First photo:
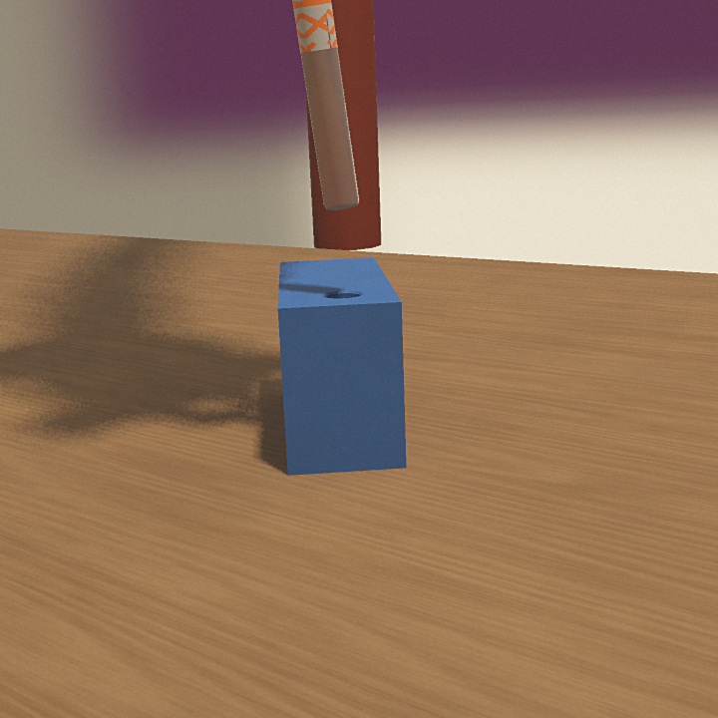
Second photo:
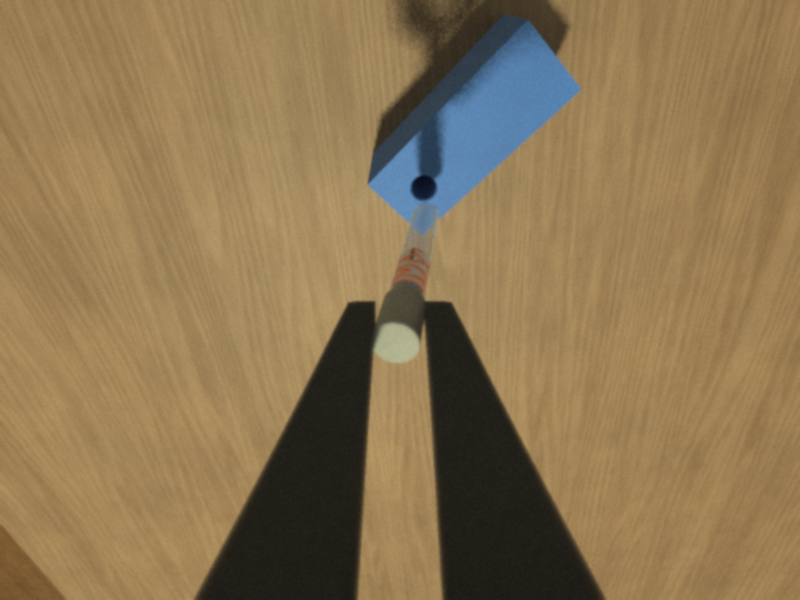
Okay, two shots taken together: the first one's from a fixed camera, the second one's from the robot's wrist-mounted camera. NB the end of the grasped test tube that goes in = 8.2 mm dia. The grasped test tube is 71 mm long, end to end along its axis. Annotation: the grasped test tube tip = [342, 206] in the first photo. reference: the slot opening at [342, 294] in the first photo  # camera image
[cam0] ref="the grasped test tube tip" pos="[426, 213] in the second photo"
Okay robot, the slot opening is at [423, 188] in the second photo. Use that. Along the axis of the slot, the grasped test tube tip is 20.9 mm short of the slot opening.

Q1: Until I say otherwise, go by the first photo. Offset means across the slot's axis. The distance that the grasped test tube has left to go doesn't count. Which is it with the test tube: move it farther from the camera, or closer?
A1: Move it farther from the camera, 0.9 mm.
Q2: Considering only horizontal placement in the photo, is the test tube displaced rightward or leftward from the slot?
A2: It's displaced rightward.
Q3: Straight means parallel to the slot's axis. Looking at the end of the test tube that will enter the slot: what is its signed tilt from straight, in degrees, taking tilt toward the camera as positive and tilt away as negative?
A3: -5°
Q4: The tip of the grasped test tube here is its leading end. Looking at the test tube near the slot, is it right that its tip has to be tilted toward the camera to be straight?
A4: Yes
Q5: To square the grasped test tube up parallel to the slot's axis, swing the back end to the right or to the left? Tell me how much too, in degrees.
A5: 6° right
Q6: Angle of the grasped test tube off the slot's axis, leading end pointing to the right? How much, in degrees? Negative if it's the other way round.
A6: 6
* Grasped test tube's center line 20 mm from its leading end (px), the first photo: [329, 119]
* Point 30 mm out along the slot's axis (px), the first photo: [336, 166]
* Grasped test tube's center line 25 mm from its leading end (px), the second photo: [418, 246]
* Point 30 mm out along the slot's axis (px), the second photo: [427, 221]
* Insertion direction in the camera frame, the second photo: [0.00, -0.53, 0.85]
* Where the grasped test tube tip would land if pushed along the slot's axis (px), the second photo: [423, 191]
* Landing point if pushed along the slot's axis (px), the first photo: [345, 295]
